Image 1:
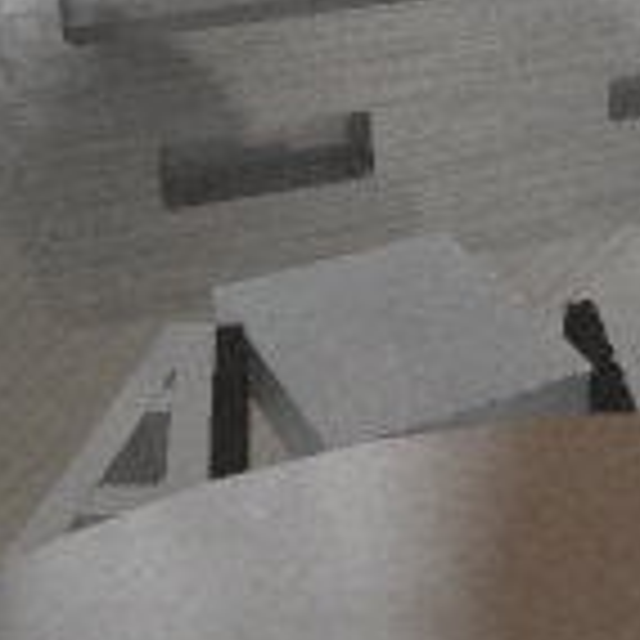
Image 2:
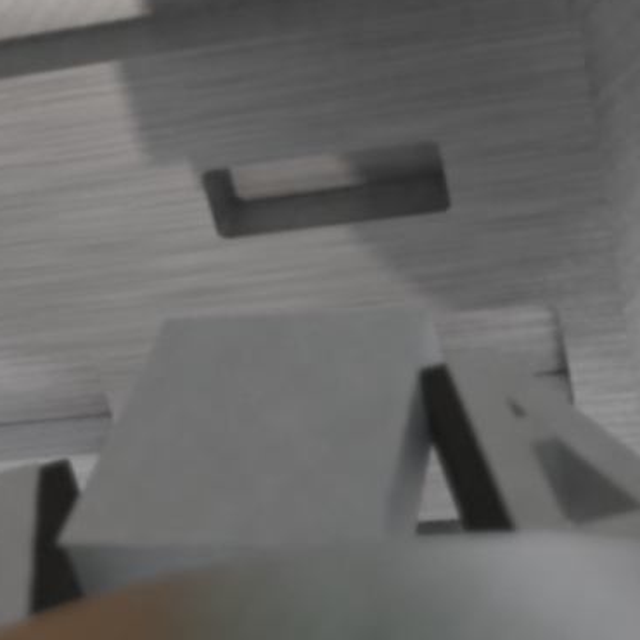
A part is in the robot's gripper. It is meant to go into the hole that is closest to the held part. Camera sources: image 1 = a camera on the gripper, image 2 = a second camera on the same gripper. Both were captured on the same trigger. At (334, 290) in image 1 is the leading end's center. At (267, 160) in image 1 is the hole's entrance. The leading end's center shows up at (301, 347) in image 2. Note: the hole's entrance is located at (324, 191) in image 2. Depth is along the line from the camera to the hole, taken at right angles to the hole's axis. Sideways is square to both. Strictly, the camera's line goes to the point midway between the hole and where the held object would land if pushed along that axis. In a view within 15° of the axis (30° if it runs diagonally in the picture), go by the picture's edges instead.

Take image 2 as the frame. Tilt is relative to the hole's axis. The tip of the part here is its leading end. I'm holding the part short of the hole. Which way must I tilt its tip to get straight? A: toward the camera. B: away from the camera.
B
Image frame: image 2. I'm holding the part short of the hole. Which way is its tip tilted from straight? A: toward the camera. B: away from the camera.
A
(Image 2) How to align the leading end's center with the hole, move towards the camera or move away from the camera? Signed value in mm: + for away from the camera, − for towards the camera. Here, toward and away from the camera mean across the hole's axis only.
1.3
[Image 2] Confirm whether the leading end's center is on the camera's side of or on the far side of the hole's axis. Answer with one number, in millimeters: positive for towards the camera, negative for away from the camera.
1.3
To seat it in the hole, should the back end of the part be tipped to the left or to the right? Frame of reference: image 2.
right
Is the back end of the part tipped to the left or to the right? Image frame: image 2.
left
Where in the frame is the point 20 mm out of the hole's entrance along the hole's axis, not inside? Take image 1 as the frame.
(319, 243)
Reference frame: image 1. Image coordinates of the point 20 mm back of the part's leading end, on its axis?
(433, 403)
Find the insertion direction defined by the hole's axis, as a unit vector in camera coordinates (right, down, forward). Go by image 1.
[-0.32, -0.29, 0.90]
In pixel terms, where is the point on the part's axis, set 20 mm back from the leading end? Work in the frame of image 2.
(243, 519)
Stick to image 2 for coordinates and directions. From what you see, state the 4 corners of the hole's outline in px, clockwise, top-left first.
(199, 171), (437, 139), (452, 211), (218, 240)
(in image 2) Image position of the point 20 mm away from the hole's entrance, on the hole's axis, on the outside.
(304, 306)
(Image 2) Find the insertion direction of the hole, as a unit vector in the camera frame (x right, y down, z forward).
[0.16, -0.43, 0.89]
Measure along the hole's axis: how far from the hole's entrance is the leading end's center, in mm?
27.4 mm
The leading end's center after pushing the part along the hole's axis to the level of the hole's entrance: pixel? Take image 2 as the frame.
(330, 181)
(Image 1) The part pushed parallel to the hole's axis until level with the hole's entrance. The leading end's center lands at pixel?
(261, 170)
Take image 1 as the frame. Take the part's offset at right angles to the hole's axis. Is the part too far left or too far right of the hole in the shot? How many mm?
Left, 1.2 mm
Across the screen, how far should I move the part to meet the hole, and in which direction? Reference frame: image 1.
1.2 mm to the right
